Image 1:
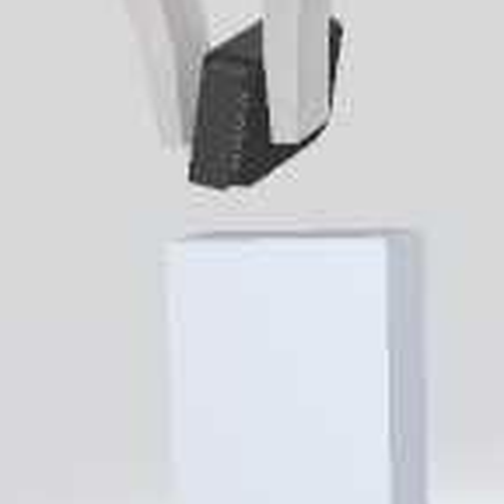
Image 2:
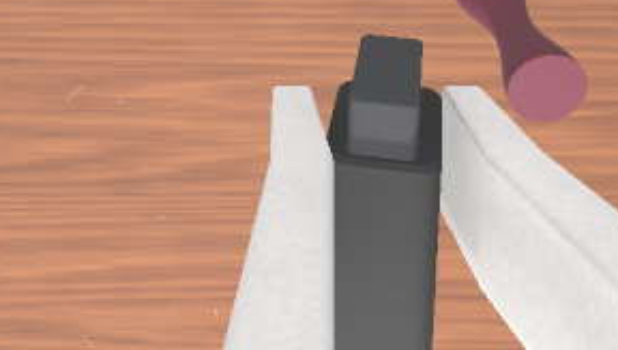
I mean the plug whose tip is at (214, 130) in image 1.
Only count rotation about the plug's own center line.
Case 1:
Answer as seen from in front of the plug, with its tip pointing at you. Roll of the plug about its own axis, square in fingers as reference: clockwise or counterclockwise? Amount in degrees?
15° clockwise

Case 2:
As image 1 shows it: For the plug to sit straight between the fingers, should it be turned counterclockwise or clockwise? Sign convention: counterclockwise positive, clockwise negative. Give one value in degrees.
15
